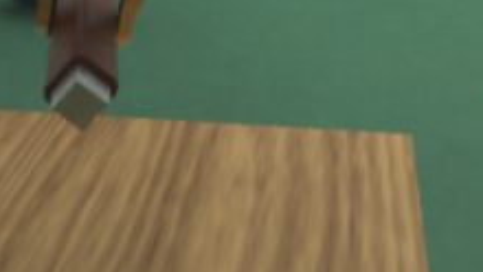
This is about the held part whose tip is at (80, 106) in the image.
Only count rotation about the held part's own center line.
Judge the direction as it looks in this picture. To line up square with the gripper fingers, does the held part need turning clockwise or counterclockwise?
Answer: counterclockwise
